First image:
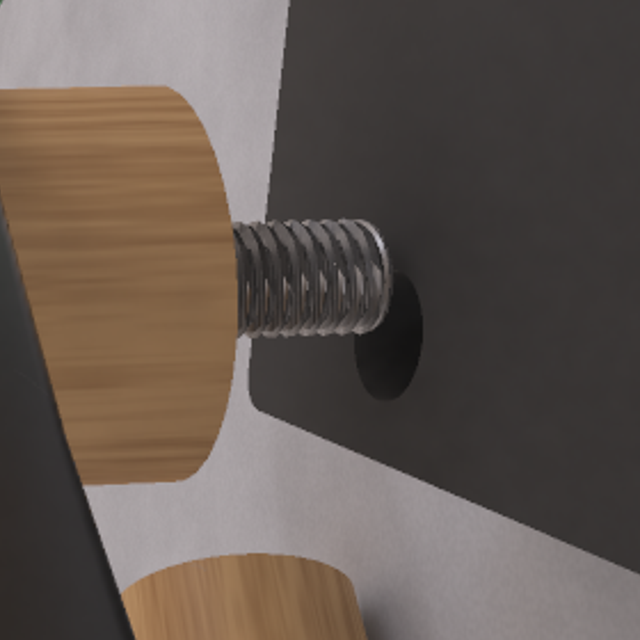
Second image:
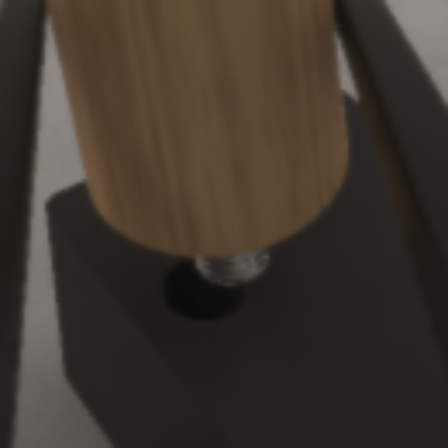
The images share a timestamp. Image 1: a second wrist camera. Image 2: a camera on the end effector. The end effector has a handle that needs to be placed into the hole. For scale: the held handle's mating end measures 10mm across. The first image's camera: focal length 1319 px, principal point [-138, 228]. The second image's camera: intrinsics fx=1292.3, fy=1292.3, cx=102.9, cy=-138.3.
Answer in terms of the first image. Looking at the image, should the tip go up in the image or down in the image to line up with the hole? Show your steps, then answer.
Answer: Tip at [365, 275], hole at [386, 335]
Gap along the axis ≈ 2.3 mm
Pushed straight in, it lands at [390, 278]
Its miss has a component of 57.2 px up in the image
Scale that way ≈ 11.69 px/mm
Offset = 57.2 / 11.69 = 4.9 mm
=> Down
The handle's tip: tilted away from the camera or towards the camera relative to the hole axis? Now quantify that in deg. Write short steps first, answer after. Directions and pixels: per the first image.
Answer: If it were straight, the handle would be seen about 63° from end-on
It's seen about 62° from end-on
Its tail end leans 63 - 62 = 1° towards the camera, so its tip points away from the camera
=> Away, 1 degree
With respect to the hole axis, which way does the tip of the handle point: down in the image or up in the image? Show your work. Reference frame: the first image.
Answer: Tip at [365, 275]
20 mm back along its center line: [140, 283]
If it were straight, that would be at [140, 253]
The difference has a component of 29.8 px down in the image
At about 11.95 px/mm, that's 29.8 / 11.95 = 2.5 mm
Its tail end leans asin(2.5 / 20) = 7° that way, so its tip points up in the image
=> Up
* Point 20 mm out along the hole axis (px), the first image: [161, 314]
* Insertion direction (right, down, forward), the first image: [0.99, 0.10, 0.11]
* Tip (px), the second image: [232, 257]
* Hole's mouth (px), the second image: [204, 287]
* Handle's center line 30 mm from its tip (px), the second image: [203, 84]
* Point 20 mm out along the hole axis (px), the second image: [198, 166]
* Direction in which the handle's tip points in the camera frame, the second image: [0.17, 0.85, 0.50]
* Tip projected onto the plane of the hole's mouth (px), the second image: [232, 270]
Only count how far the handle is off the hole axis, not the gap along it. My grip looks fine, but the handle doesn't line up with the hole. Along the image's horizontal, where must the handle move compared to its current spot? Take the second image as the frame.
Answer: To the left of it.
